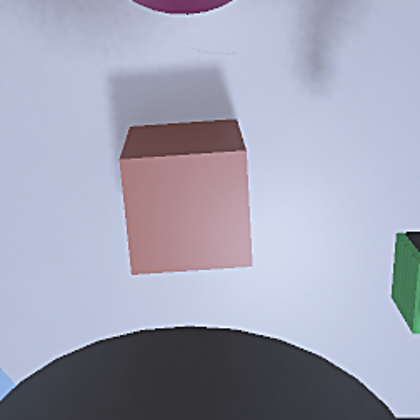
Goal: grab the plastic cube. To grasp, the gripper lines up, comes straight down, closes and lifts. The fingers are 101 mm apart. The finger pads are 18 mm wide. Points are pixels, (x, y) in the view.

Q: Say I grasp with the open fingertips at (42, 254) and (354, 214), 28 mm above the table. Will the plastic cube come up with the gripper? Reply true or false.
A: true
